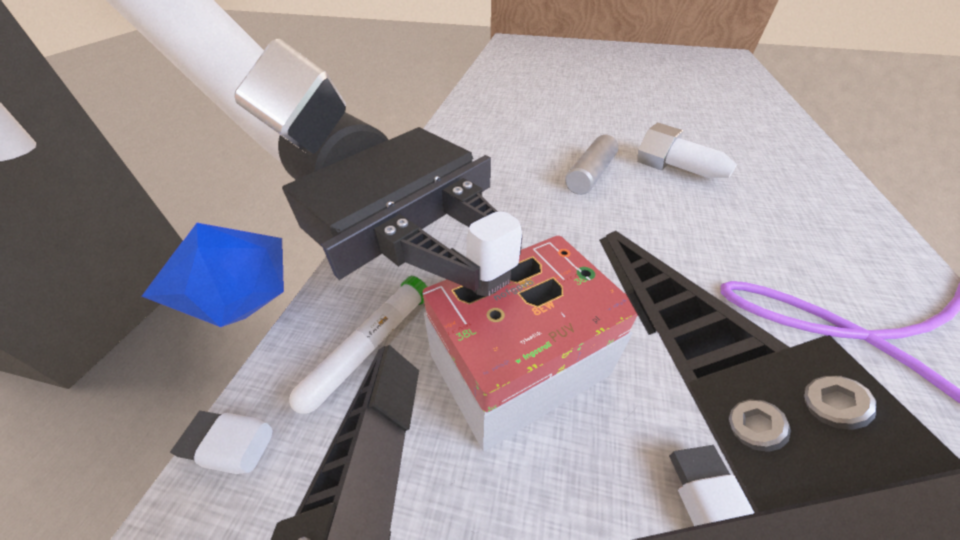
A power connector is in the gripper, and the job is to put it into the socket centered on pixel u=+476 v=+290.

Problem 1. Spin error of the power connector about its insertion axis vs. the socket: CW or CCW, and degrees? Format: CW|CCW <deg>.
CCW 10
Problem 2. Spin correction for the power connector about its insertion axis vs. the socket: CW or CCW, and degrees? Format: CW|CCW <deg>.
CW 10
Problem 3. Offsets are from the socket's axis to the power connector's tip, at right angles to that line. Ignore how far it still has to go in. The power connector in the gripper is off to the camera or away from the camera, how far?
Away from the camera, 4 mm.
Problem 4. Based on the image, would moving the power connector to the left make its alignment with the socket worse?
No
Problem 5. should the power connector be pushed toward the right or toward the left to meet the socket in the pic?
toward the left
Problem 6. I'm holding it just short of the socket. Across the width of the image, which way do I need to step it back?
To the left.
